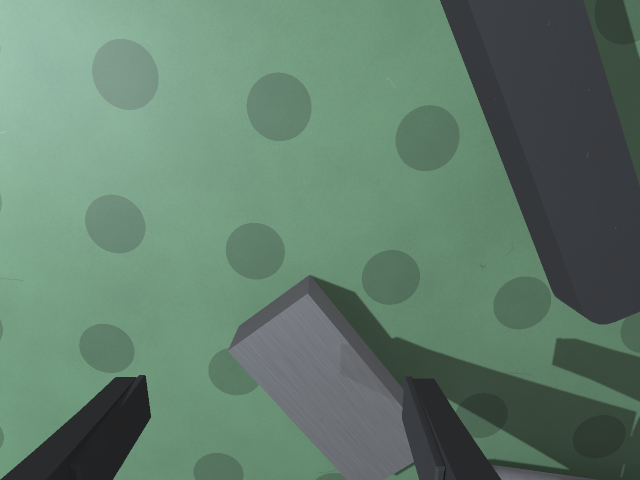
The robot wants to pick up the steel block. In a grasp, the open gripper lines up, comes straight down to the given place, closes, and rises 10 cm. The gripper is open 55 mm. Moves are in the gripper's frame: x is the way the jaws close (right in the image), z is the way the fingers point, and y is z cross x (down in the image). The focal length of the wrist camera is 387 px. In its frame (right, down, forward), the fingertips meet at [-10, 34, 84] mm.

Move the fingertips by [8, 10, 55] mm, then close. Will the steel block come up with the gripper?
No

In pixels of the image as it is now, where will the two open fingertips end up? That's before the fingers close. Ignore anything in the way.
[240, 322] and [392, 322]
